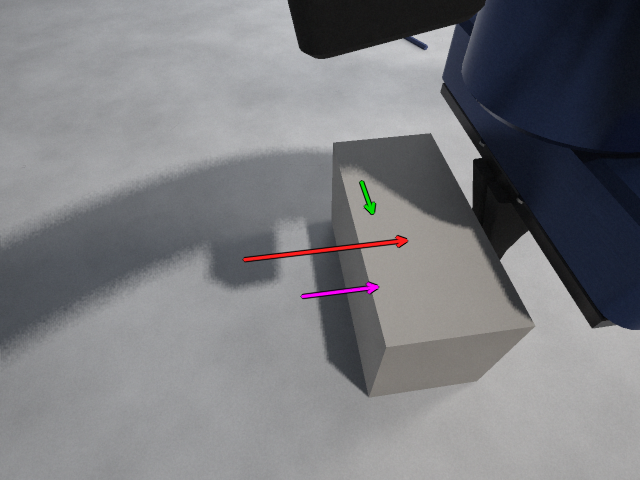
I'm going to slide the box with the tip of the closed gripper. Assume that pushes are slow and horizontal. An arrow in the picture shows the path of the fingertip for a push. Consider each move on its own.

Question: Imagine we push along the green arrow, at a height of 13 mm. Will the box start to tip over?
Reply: No

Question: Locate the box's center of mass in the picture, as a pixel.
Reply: [401, 256]

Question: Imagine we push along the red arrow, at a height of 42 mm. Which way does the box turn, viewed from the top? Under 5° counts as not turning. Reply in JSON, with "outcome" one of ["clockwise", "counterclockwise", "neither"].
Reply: {"outcome": "neither"}
